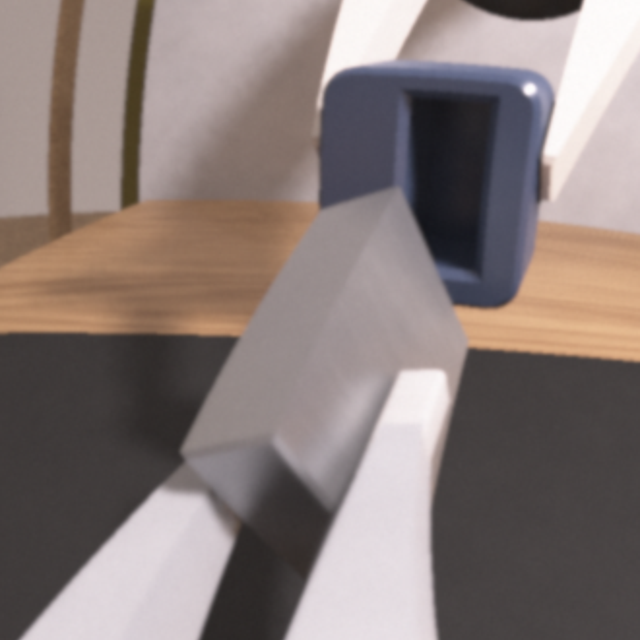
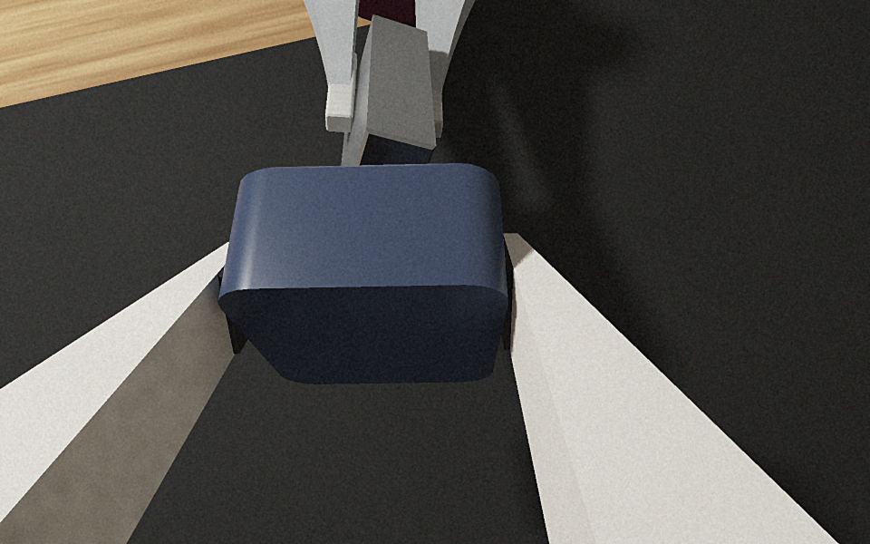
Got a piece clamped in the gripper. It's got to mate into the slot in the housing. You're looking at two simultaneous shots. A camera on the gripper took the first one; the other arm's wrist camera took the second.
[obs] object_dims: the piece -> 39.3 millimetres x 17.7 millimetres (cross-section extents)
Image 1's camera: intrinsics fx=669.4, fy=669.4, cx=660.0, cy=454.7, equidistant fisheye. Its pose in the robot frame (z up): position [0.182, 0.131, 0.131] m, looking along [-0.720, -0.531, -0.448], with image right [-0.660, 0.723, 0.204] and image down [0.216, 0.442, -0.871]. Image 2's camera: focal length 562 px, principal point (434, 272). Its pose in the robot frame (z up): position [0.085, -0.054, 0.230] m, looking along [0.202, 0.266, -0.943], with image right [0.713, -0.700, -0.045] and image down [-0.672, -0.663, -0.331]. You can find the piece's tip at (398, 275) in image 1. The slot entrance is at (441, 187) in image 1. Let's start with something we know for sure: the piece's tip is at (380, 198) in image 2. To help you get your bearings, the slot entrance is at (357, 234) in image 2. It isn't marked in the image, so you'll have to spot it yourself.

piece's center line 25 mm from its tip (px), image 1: (364, 357)
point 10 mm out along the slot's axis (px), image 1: (428, 199)
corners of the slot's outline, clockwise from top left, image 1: (408, 97), (490, 103), (473, 274), (399, 266)
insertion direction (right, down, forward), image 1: [-0.04, -0.59, 0.81]
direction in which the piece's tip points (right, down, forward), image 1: [-0.03, -0.77, 0.64]
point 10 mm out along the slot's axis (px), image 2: (359, 198)
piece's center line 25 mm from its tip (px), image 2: (382, 142)
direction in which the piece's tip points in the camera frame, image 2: [0.05, 0.75, -0.66]
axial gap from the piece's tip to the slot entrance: 19.7 mm
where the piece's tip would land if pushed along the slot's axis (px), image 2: (378, 263)
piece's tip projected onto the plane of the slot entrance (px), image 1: (424, 245)

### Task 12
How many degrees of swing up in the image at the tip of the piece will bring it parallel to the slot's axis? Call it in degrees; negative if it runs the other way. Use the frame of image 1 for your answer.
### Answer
-14

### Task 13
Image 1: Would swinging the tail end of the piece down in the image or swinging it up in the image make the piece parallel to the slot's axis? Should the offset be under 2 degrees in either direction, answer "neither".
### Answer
up

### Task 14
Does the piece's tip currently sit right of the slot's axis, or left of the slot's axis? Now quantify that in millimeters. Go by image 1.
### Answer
5.8 mm left

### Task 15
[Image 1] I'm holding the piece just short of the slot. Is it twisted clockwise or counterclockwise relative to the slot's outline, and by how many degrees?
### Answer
Counterclockwise, 21 degrees.

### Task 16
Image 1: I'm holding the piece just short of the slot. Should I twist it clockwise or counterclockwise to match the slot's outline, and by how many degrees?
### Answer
Clockwise, 21 degrees.

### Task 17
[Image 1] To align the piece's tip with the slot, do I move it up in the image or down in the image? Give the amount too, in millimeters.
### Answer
13.3 mm up

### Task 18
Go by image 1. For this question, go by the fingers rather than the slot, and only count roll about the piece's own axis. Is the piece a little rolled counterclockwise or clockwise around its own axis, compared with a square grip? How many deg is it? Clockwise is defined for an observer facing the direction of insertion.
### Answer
13 degrees counterclockwise
